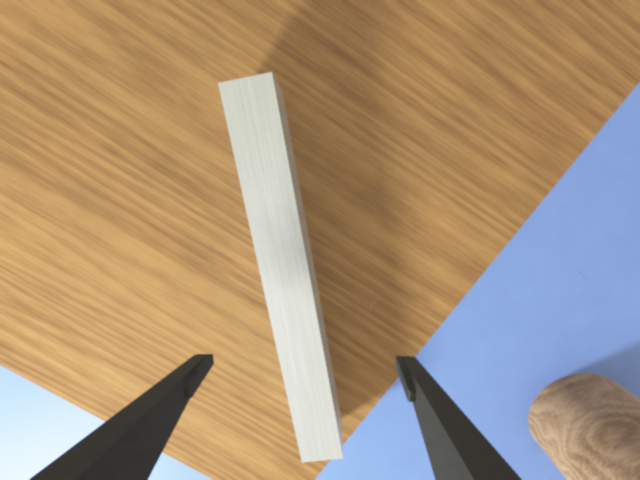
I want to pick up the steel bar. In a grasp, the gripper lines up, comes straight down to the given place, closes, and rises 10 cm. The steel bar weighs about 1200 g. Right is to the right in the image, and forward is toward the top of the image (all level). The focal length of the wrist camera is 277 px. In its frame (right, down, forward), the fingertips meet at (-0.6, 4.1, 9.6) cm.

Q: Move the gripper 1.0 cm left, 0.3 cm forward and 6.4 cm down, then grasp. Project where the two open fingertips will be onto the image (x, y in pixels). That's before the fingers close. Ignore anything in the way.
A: (242, 284) and (352, 284)

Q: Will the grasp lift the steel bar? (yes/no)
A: yes
